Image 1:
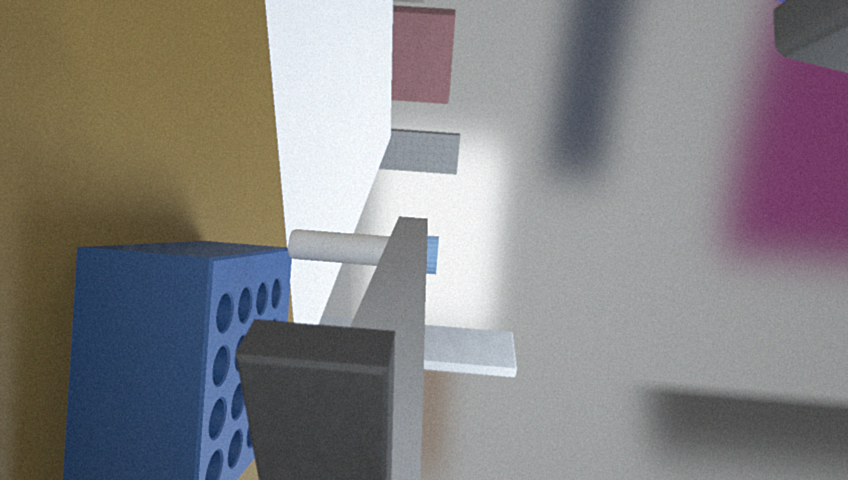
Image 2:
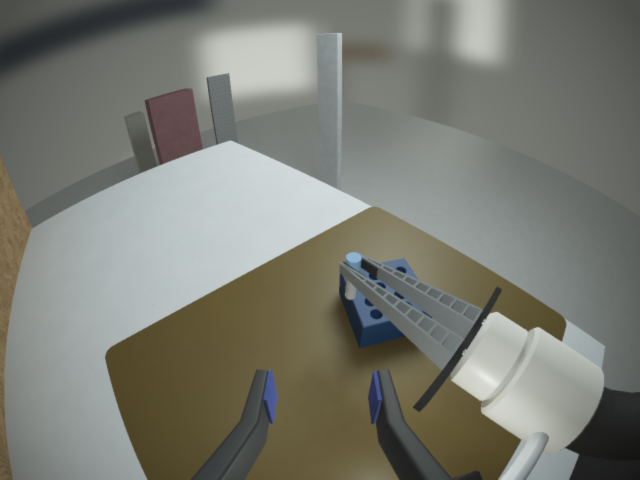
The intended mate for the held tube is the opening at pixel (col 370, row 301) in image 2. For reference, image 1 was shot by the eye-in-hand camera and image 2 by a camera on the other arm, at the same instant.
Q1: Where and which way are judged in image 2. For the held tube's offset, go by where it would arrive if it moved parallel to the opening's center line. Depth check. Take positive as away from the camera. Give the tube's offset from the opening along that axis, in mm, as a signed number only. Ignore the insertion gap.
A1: -8.5
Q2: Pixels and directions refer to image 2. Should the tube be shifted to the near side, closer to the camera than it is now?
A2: No
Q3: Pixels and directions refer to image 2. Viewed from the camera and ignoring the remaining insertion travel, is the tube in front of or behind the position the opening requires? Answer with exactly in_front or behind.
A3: in_front
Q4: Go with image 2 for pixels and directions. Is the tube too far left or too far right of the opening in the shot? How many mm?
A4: Left, 21.3 mm
